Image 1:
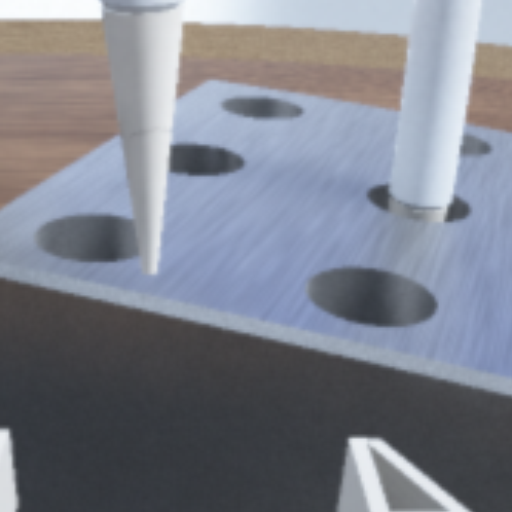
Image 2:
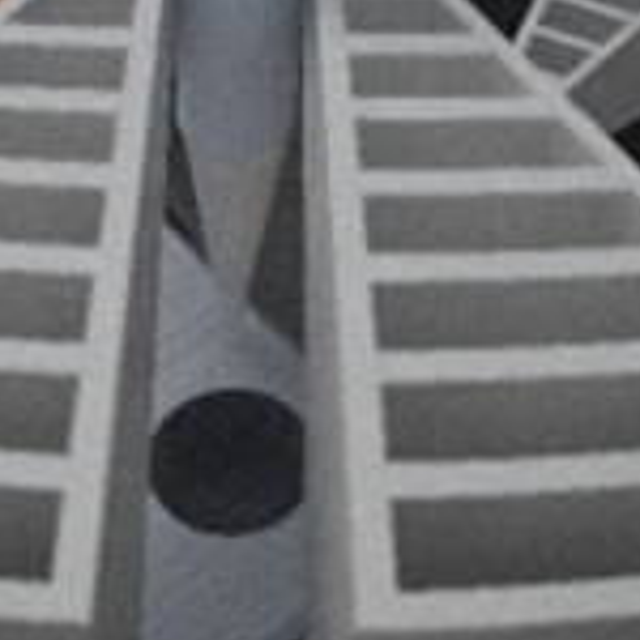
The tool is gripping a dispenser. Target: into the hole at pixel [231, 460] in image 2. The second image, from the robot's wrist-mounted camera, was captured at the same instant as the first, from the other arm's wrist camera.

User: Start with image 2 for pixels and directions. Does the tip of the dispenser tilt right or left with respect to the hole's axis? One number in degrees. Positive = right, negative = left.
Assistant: -4
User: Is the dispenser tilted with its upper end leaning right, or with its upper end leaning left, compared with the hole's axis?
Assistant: right
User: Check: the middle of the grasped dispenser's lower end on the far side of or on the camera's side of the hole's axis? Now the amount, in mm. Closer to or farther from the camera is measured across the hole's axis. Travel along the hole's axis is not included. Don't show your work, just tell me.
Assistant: far side, 16 mm
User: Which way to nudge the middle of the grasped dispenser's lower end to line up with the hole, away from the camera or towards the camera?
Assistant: towards
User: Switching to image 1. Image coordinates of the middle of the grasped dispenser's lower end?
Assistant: (149, 271)
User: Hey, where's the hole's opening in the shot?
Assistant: (95, 236)
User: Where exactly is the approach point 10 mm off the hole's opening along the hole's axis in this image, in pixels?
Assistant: (97, 166)
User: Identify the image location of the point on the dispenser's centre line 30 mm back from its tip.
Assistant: (143, 27)
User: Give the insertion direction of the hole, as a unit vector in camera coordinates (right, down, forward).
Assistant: [-0.05, 0.87, 0.49]
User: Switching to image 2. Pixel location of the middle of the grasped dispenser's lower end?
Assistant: (231, 319)
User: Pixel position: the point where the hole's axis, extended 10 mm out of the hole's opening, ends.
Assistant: (225, 415)
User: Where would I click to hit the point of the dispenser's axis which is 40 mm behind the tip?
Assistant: (237, 60)
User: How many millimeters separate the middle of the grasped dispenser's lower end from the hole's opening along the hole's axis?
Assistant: 2 mm
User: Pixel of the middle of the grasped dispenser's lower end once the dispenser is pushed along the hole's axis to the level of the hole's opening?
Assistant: (232, 327)
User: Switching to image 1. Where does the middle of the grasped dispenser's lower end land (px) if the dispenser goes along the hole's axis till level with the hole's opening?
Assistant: (148, 283)
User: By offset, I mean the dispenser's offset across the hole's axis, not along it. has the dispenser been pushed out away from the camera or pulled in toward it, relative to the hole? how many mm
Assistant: pulled in toward the camera, 14 mm
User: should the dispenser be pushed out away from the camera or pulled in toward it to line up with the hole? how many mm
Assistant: pushed out away from the camera, 14 mm
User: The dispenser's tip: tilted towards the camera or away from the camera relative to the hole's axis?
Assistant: away
